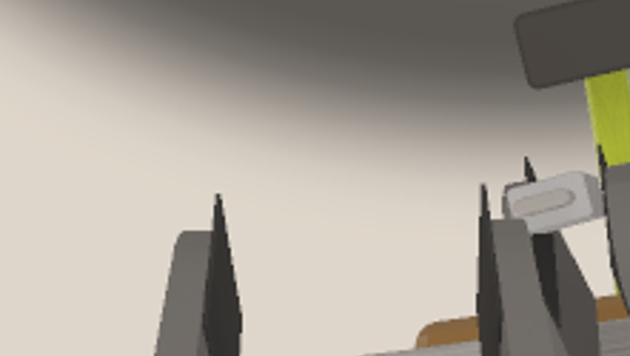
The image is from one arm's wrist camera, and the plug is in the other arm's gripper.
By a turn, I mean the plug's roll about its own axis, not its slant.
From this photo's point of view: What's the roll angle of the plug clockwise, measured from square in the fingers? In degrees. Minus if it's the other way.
-6
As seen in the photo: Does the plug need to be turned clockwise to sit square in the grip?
yes
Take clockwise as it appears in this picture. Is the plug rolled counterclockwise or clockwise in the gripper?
counterclockwise
